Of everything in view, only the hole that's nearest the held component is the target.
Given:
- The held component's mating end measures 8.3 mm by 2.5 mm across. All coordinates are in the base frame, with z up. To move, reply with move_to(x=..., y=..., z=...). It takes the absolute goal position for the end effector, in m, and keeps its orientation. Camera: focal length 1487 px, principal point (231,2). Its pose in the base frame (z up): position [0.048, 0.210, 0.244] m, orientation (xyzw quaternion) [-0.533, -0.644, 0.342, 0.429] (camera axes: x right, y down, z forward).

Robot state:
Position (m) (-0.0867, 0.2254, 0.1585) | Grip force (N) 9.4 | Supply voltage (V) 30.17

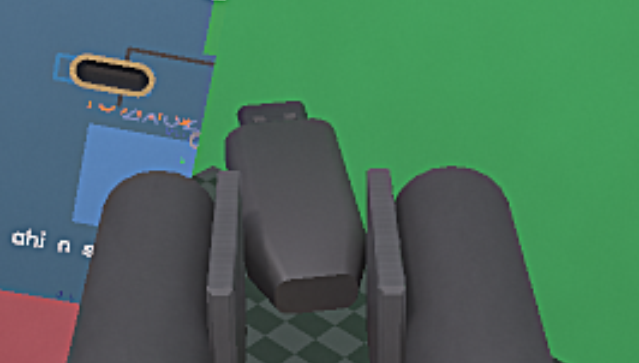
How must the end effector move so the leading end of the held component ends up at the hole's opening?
move_to(x=-0.0877, y=0.2058, z=0.1584)
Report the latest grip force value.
9.4 N
